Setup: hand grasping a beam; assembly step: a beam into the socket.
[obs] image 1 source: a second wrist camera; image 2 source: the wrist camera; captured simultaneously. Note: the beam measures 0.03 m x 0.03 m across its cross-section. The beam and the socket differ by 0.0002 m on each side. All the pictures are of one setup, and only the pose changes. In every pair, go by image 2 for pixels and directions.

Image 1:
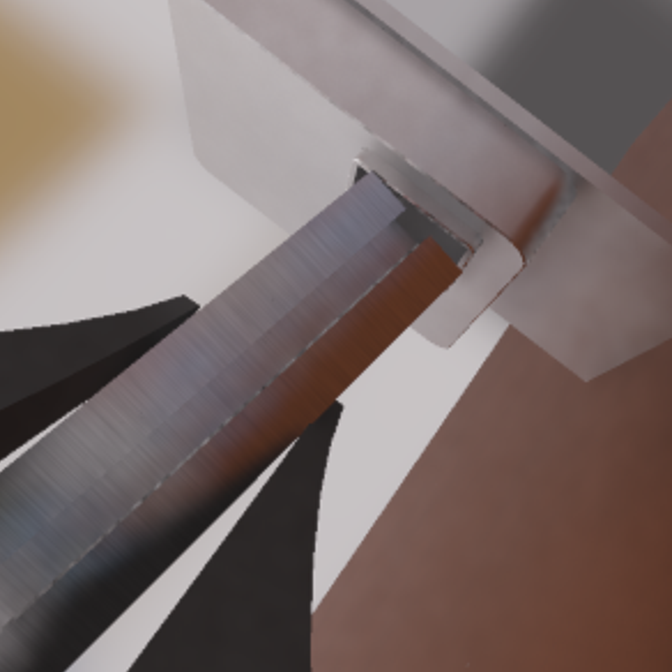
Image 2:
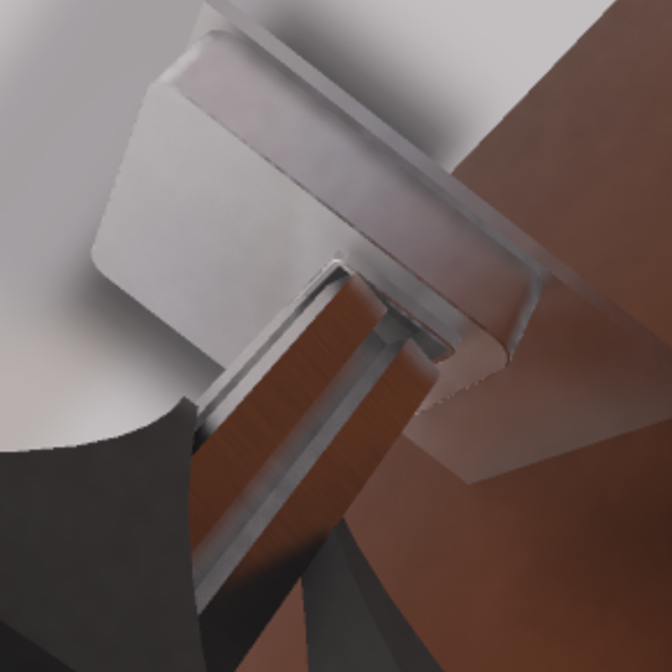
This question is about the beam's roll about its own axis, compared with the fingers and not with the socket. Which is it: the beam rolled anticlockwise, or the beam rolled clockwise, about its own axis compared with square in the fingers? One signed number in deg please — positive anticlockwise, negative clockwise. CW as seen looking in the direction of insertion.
-9
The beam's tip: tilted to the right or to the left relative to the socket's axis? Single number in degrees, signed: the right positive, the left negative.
6
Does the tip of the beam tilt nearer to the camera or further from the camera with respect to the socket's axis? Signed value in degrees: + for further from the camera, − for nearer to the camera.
3
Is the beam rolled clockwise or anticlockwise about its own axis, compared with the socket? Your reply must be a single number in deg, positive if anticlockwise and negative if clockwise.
-11

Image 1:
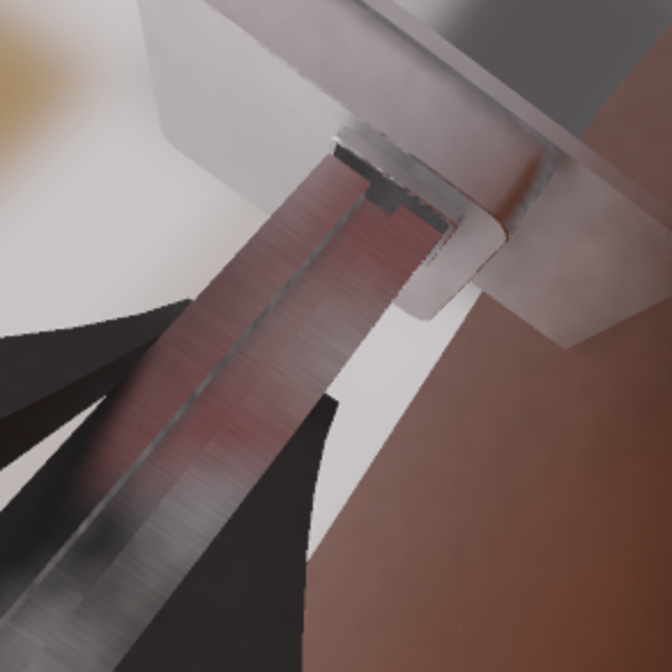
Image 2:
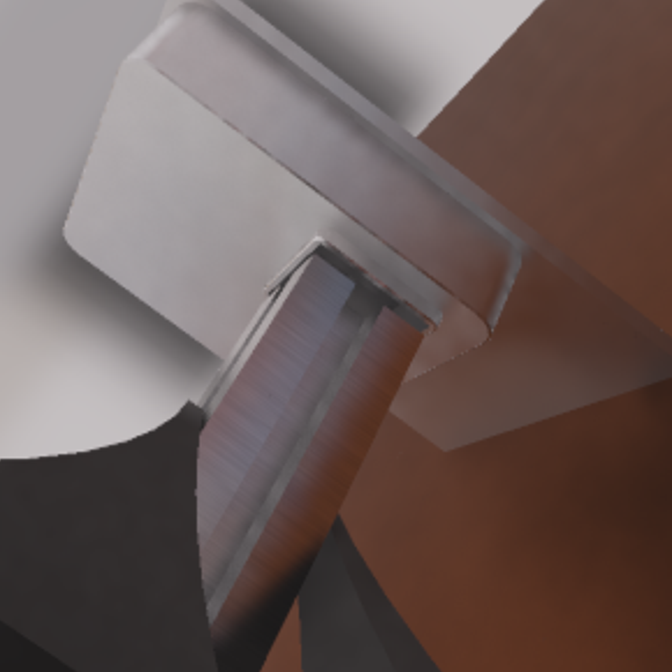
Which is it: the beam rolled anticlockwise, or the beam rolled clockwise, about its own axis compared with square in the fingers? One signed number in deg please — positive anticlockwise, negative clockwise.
0
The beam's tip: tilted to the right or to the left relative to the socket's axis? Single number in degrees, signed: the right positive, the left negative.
0
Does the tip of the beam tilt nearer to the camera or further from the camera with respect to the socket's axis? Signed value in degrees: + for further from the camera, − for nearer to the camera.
0
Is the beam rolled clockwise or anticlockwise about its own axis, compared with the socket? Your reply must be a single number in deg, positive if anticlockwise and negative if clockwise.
0

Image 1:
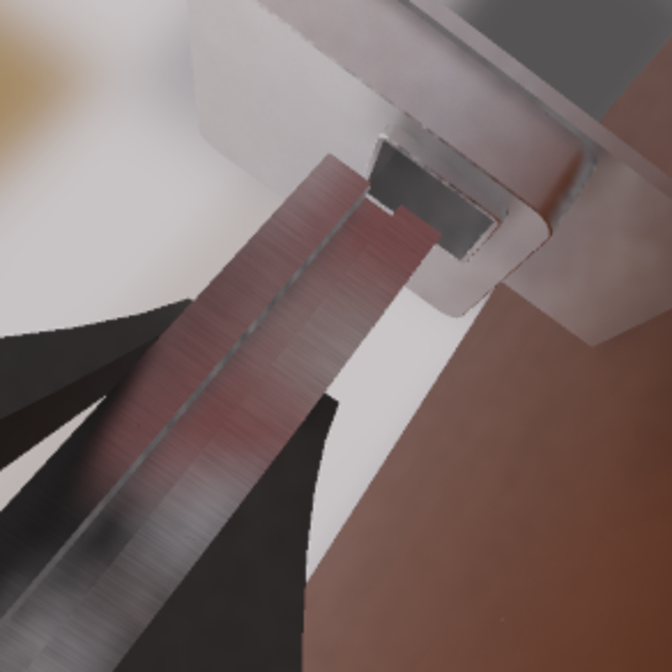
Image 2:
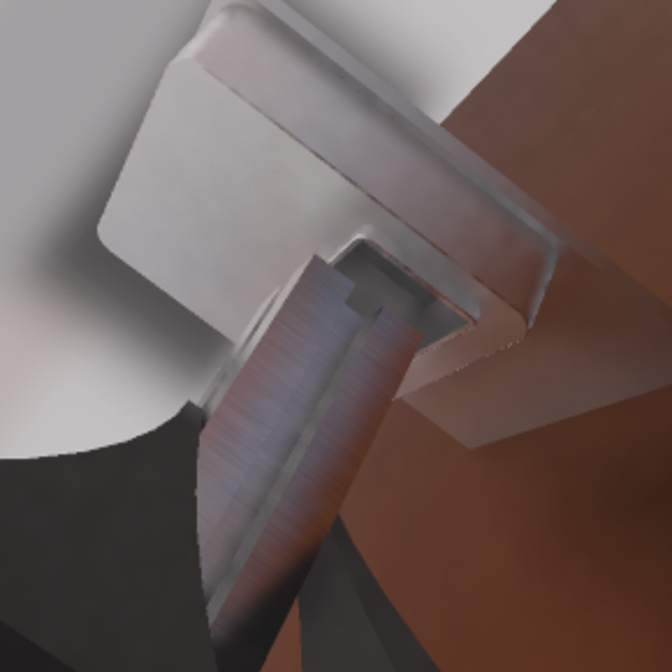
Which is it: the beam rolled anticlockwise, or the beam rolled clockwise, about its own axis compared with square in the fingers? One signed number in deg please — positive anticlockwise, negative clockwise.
0
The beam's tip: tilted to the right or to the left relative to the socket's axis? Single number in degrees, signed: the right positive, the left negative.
0
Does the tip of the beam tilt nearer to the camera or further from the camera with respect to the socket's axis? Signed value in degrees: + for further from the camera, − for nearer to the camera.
0
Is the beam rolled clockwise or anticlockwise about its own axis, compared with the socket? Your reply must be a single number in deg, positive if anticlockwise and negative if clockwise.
0

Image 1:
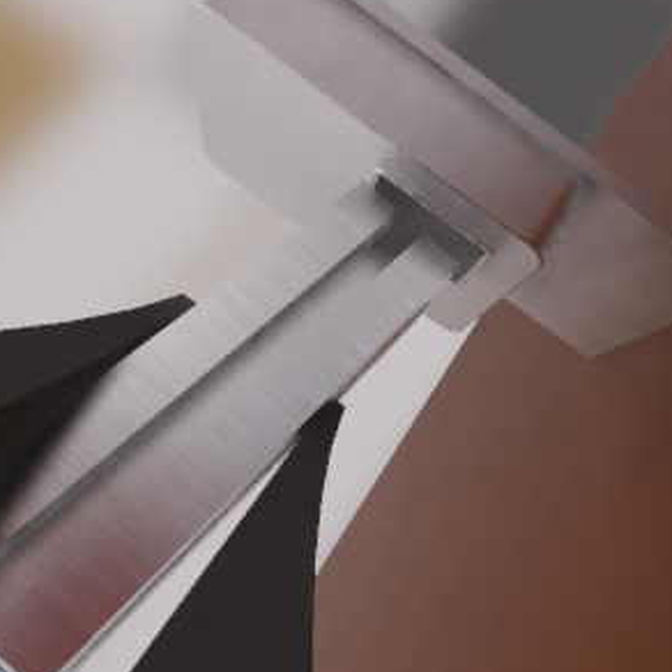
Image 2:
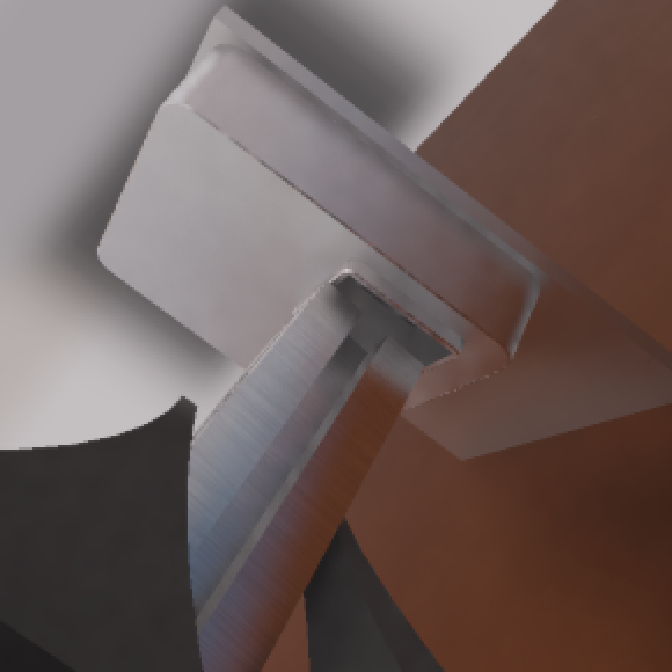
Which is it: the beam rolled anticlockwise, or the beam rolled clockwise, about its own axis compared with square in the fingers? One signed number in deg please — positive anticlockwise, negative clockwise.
1
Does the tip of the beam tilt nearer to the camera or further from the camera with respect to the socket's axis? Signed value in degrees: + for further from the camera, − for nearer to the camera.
19
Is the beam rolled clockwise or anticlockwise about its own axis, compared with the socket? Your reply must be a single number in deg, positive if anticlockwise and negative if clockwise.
2
